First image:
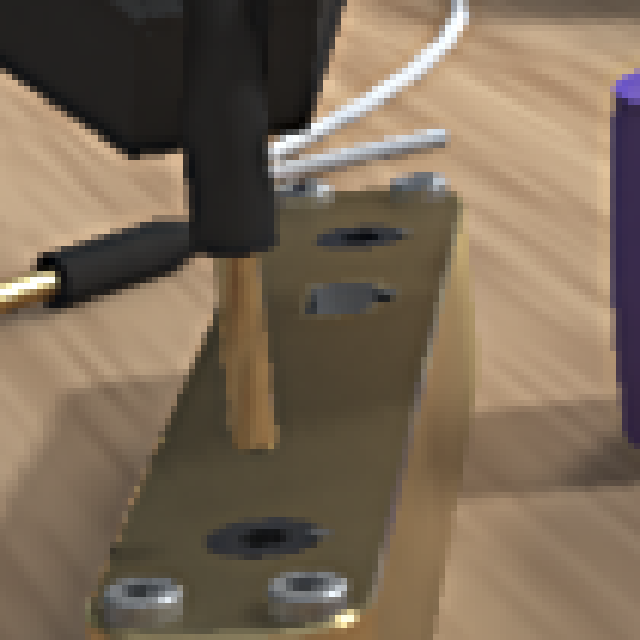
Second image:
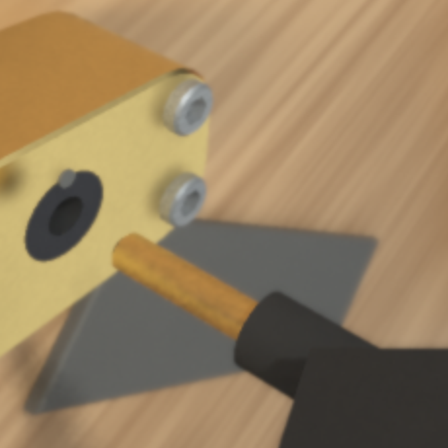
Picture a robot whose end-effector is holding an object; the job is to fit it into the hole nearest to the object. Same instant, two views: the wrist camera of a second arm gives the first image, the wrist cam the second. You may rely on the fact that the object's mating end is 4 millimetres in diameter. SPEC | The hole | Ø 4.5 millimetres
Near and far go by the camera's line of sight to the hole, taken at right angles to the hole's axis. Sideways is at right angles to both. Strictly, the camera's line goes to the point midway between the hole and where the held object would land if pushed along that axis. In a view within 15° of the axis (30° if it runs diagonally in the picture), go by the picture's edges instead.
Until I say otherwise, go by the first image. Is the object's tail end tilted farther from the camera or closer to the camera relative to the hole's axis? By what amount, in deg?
0 deg

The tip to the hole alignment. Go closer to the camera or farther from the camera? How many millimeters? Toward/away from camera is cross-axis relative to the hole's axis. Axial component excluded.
0 mm
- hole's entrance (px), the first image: (263, 538)
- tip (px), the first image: (255, 448)
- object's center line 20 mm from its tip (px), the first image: (233, 223)
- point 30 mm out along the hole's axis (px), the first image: (231, 203)
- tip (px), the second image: (122, 248)
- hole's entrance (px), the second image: (65, 215)
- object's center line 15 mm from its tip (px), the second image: (235, 314)
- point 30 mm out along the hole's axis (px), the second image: (291, 346)
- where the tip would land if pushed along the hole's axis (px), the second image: (65, 215)
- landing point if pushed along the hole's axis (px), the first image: (263, 538)
